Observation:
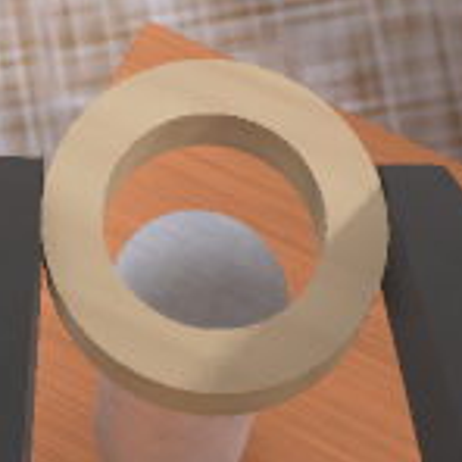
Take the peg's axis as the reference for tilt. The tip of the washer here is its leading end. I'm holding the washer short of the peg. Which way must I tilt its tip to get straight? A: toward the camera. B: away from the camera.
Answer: A
